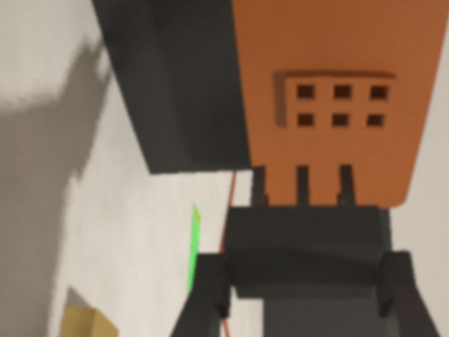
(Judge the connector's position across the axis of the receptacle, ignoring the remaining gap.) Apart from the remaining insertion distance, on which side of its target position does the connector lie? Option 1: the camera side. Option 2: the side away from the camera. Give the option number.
2
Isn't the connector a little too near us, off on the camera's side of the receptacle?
No
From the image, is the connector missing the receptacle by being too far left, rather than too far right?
Yes
